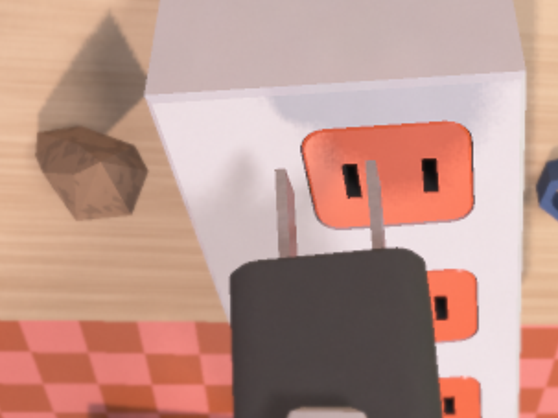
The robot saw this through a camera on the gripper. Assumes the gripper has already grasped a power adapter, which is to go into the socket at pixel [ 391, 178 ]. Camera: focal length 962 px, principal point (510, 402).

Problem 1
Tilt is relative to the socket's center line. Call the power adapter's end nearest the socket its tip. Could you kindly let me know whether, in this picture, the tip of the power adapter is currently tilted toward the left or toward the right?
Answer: The tip is tilted toward the left.

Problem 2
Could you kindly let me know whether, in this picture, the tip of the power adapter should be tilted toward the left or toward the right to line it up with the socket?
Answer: The tip should be tilted toward the right.

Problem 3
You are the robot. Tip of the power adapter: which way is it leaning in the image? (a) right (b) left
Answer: b

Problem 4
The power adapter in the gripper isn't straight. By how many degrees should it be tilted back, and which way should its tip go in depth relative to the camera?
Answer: 15°, tip away from the camera

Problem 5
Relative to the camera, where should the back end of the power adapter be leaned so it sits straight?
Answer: Toward the camera

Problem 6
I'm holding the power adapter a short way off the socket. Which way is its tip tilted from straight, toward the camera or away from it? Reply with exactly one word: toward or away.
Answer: toward

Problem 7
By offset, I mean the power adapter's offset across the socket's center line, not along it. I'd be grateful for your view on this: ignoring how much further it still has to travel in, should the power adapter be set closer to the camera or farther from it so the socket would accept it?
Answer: farther

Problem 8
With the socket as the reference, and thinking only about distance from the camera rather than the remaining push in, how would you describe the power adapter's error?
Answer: Closer to the camera than the target

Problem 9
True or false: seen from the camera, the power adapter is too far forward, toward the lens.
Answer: True

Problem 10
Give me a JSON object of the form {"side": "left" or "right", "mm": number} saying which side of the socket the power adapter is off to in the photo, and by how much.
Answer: {"side": "left", "mm": 9}

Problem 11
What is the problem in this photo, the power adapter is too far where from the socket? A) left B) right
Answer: A
